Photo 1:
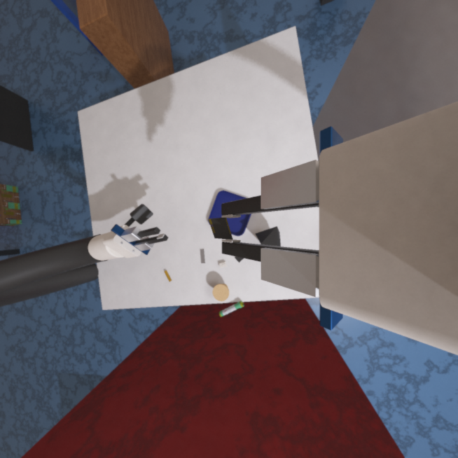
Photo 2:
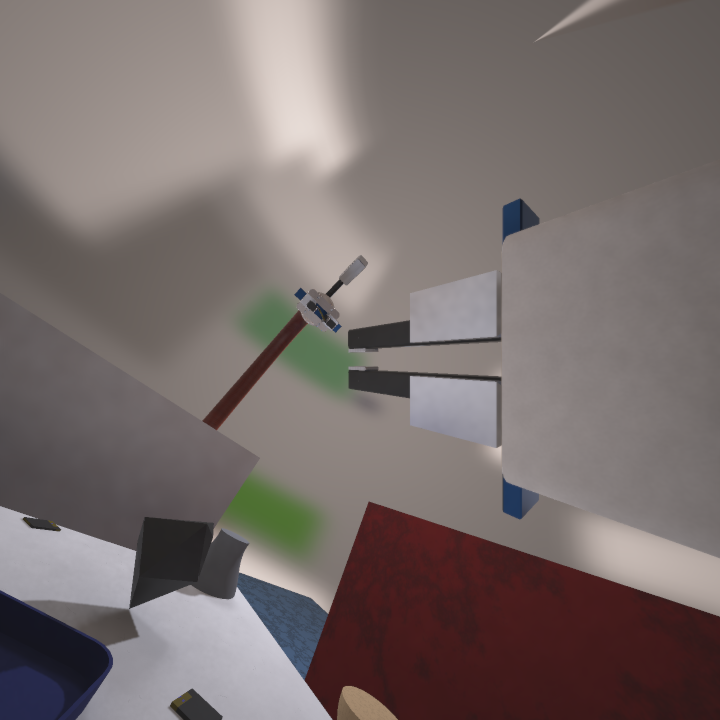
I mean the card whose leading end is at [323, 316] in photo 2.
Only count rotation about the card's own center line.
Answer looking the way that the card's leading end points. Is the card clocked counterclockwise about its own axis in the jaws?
Yes
